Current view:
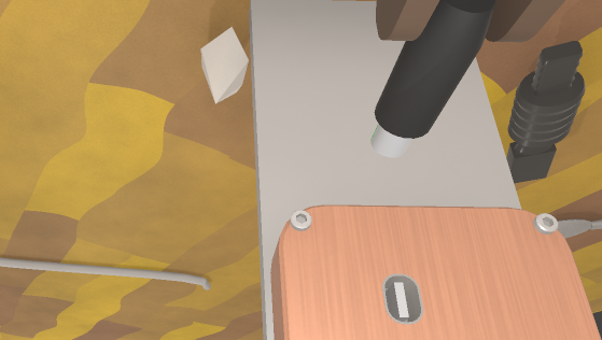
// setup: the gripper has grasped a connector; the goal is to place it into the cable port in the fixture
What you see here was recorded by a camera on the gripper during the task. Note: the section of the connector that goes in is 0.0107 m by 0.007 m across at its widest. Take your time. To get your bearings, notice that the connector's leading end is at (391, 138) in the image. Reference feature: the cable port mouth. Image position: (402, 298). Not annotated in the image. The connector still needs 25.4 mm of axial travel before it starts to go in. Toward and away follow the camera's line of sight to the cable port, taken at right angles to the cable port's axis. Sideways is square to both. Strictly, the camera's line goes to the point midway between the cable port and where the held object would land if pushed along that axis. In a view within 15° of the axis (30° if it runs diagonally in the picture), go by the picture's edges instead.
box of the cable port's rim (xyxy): [384, 275, 421, 322]
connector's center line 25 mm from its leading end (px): (447, 33)
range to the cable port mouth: 12.4 cm
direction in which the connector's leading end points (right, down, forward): [-0.04, 0.46, 0.89]
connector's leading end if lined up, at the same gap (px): (454, 249)
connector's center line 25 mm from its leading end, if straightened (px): (446, 37)
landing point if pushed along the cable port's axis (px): (355, 203)
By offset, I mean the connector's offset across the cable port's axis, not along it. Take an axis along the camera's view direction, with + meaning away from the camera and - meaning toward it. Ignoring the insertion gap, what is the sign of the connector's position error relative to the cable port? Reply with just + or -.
+
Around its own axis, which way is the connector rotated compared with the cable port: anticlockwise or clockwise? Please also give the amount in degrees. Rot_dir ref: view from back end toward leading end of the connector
clockwise, 27 degrees
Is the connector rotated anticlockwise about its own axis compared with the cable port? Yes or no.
no
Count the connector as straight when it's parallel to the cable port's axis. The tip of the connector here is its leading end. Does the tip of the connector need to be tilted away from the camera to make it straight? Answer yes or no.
yes
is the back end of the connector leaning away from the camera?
yes
